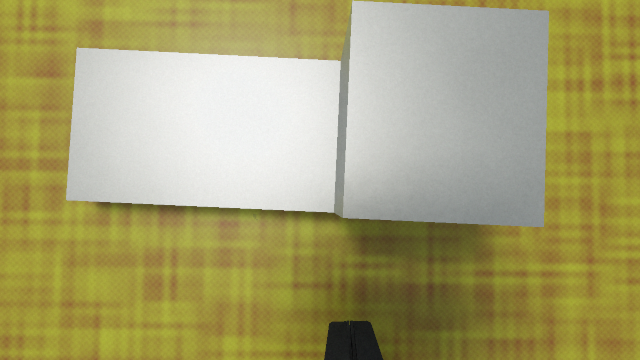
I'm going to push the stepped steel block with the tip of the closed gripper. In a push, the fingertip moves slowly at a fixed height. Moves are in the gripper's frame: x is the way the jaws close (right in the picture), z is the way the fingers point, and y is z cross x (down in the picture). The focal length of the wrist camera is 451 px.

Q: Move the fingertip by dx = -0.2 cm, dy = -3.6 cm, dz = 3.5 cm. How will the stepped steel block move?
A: It slides along with almost no turn.

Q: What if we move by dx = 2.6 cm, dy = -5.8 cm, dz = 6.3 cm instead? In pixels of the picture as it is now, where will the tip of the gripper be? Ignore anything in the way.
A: (423, 47)

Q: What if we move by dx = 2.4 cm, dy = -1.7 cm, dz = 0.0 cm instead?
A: (439, 288)

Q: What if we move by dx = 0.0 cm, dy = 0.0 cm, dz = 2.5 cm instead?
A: (344, 258)

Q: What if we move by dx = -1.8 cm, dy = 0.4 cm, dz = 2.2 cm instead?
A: (291, 275)

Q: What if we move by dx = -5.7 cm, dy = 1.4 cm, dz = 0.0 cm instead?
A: (168, 352)

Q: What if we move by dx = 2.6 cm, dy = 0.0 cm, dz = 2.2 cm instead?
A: (421, 264)
